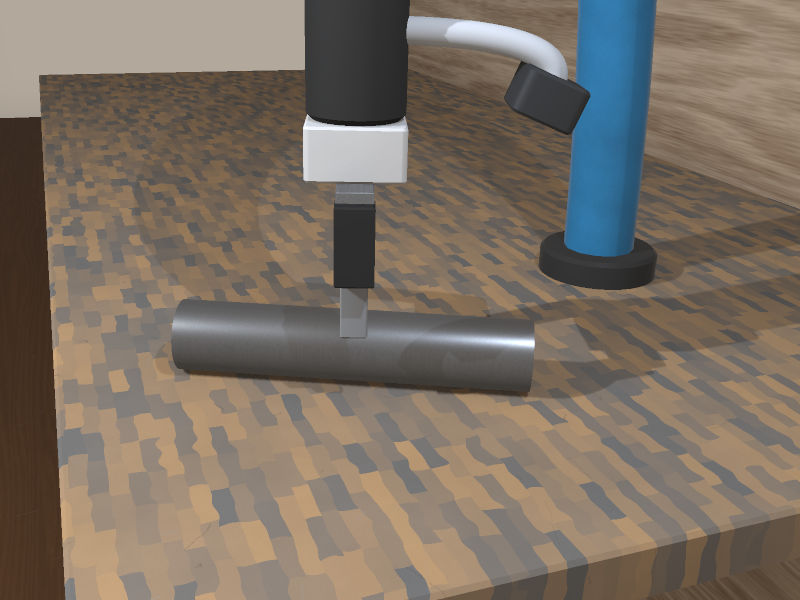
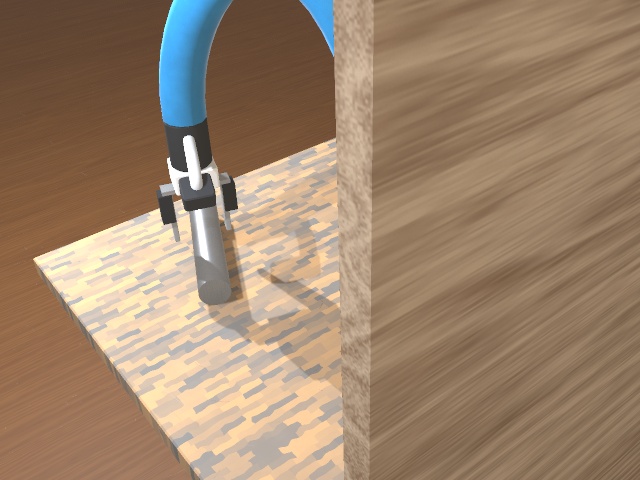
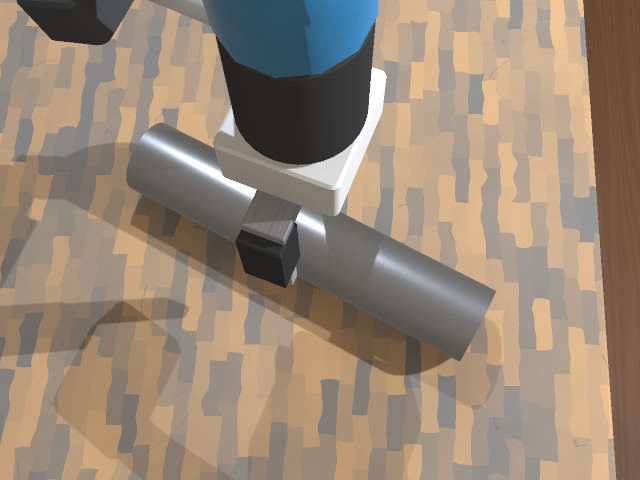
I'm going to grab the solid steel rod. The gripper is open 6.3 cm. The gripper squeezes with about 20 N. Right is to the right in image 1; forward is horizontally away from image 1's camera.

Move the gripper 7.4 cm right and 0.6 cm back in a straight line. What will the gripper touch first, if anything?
Nothing
